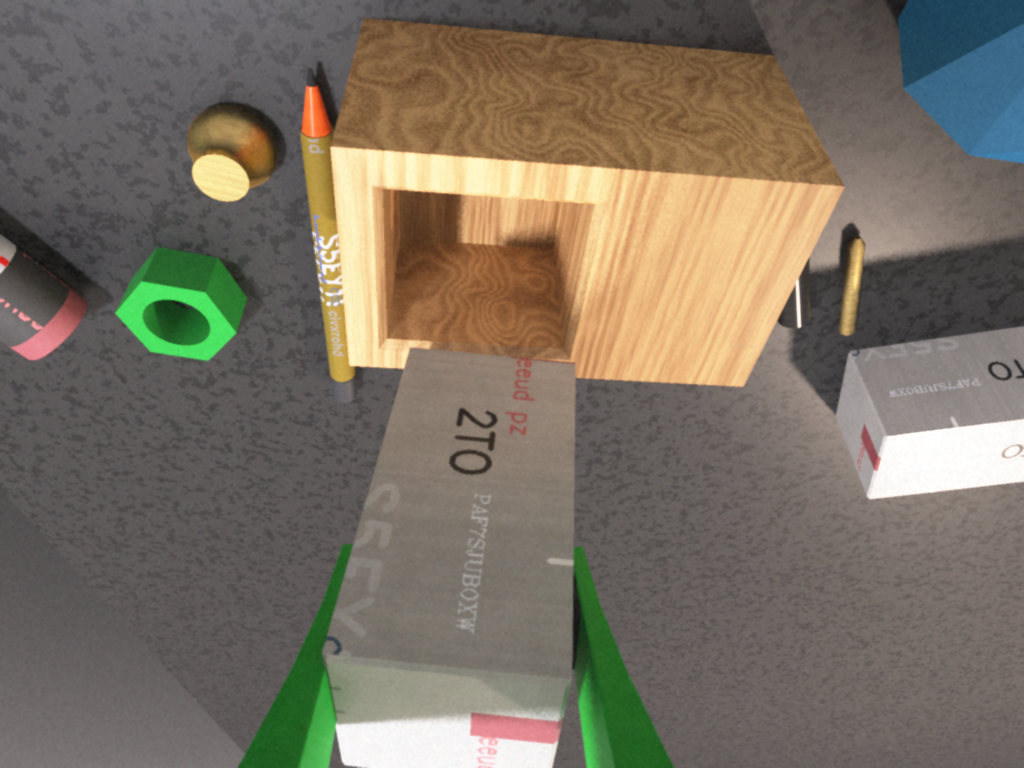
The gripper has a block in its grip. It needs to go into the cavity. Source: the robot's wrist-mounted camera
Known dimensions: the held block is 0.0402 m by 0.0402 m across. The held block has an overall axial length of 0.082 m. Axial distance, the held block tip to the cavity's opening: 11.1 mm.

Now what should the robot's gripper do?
Tilt the block's rear end 6 degrees right and 8 degrees farther from the camera, pivoting on its tip. Twist it 2 degrees clockwise, as seen from its rear end. Move the block 34.9 mm closer to the camera. Then push it straight in.

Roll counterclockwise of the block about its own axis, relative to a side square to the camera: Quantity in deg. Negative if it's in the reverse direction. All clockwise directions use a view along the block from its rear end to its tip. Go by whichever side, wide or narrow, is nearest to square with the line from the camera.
3
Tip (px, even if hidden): (489, 413)
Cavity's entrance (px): (482, 282)
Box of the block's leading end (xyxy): [414, 348, 571, 471]
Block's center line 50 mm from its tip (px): (466, 576)
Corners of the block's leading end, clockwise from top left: (414, 348), (571, 362), (555, 471), (417, 457)
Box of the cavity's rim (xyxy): [381, 193, 596, 354]
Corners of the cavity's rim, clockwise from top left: (381, 193), (596, 209), (563, 354), (386, 344)
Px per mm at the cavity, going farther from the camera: 3.2
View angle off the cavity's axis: 41 degrees
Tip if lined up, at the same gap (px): (482, 315)
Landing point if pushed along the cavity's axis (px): (489, 380)
